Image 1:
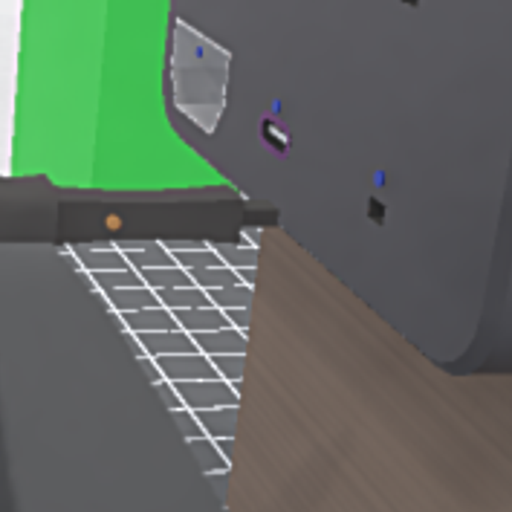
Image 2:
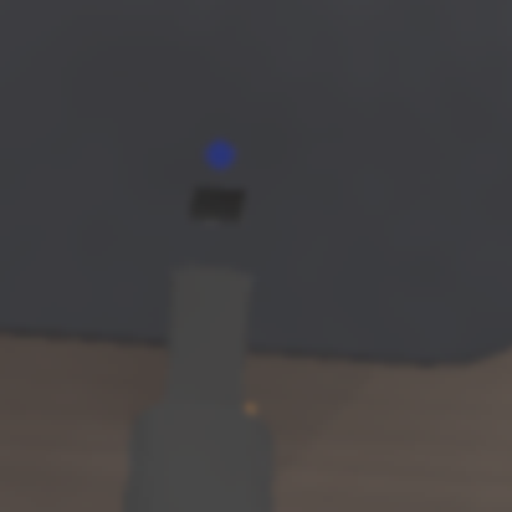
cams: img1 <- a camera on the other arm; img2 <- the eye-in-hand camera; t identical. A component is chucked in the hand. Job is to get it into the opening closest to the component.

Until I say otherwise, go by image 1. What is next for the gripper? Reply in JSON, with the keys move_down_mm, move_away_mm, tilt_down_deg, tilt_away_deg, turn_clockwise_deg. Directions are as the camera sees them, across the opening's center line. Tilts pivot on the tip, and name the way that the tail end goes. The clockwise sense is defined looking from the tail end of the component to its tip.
{"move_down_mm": -0.1, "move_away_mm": -0.2, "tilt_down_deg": 0, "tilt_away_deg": 0, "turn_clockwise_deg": 0}
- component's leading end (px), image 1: [272, 213]
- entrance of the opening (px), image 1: [376, 211]
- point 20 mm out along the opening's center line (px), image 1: [220, 213]
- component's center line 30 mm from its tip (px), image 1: [31, 215]
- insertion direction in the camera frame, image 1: [0.99, -0.01, 0.16]
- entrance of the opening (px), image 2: [217, 205]
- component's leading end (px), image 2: [211, 279]
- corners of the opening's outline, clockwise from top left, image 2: [191, 186], [245, 190], [243, 223], [189, 219]
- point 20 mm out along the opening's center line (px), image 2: [211, 319]
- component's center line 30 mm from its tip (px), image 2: [199, 483]
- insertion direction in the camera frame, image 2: [0.13, -0.27, 0.95]
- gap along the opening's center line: 13.2 mm
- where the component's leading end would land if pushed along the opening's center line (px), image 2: [215, 206]
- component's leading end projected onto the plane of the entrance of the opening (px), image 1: [375, 211]
